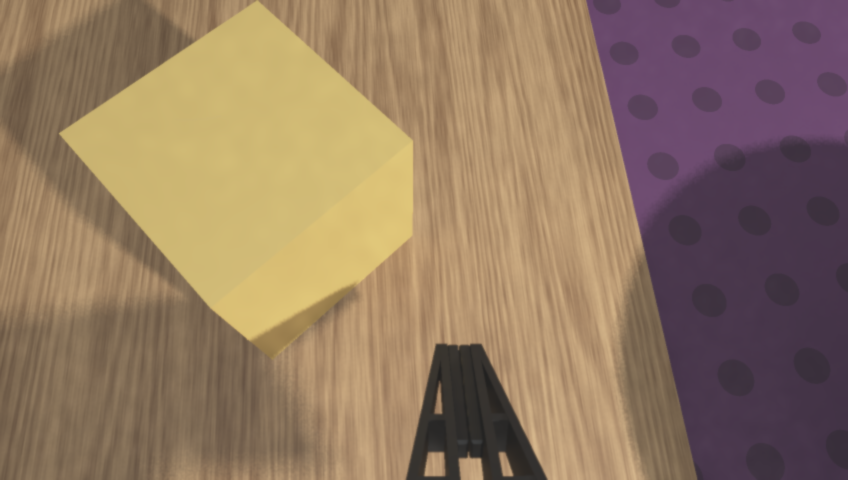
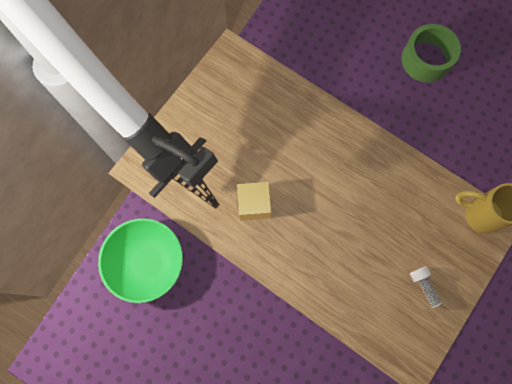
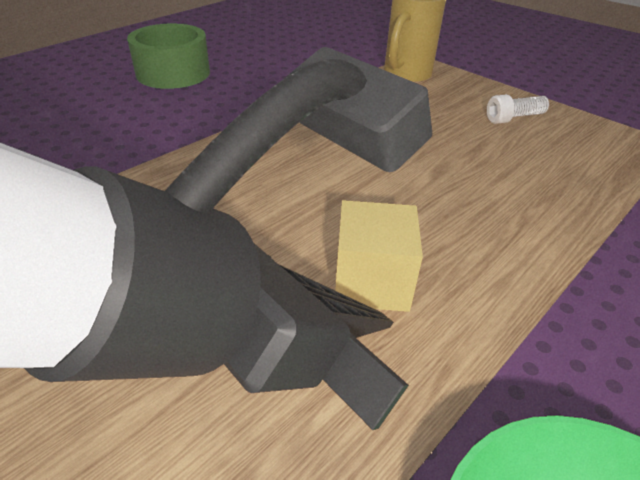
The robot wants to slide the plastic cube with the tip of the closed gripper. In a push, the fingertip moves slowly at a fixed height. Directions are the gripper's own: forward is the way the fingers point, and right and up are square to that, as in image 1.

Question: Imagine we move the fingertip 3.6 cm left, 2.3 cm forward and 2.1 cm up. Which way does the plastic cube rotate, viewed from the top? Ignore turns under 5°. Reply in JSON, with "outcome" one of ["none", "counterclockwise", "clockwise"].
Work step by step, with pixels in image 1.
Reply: The push goes from [458, 351] to [303, 222].
In image 1, it goes mostly left.
The center of mass is at [265, 192]. Projected to the push's height, it's at [259, 181].
The push's line passes through the center of mass.
Pushing left, through the center of mass, slides it with almost no turn.
Answer: {"outcome": "none"}
